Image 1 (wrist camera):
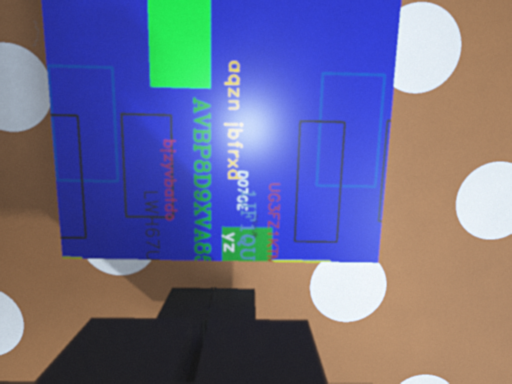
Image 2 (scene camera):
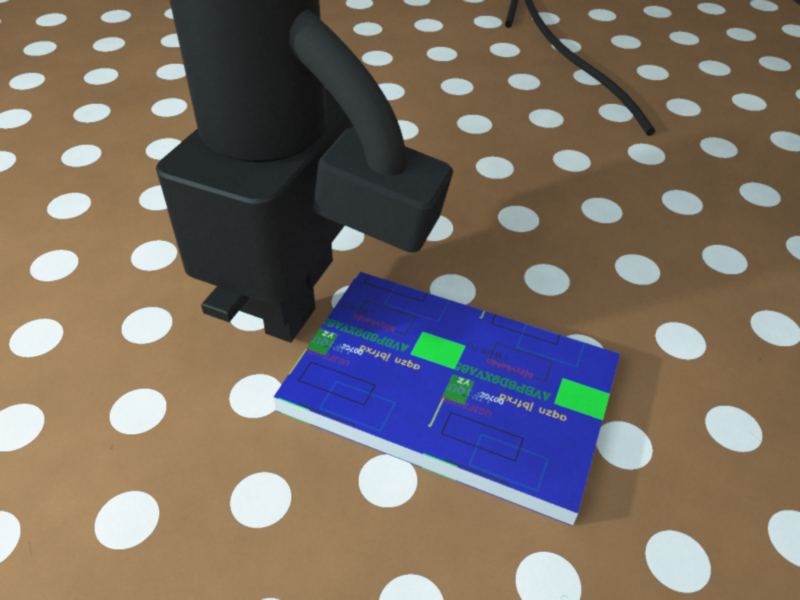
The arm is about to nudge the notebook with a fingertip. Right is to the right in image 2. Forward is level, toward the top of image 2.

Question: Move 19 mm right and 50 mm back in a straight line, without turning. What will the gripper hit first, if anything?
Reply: The notebook
